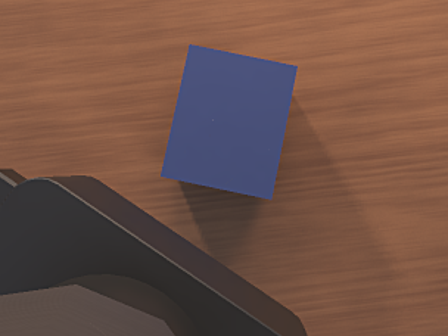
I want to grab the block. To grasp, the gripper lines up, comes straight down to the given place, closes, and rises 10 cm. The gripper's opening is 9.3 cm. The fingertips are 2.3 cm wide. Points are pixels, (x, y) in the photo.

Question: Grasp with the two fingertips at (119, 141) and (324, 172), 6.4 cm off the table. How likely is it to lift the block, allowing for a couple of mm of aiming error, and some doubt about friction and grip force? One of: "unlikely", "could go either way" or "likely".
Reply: likely
